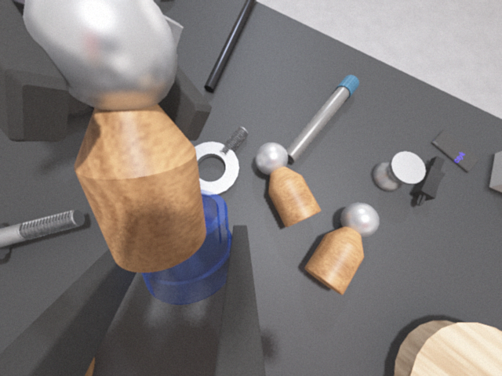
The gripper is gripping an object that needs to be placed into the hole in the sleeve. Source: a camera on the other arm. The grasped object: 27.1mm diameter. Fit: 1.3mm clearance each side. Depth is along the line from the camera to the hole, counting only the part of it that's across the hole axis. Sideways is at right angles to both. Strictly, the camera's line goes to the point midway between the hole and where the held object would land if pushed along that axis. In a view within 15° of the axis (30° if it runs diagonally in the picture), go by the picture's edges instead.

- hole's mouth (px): [181, 212]
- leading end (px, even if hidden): [162, 237]
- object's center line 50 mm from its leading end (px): [112, 47]
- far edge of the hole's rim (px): [175, 194]
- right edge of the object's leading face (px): [203, 226]
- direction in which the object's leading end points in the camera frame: [-0.01, 0.87, 0.49]
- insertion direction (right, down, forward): [0.00, 0.86, 0.50]
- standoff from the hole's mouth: 3.4 mm
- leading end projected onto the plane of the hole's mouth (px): [164, 245]
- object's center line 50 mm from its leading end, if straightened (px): [109, 47]
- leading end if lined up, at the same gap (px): [179, 205]
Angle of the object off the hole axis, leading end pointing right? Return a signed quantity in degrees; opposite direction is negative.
-1
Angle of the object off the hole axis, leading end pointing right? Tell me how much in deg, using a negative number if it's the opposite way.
-1
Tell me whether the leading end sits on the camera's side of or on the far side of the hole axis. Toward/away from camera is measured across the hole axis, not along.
camera's side
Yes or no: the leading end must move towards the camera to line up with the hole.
no
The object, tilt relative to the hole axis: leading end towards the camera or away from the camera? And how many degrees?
0°
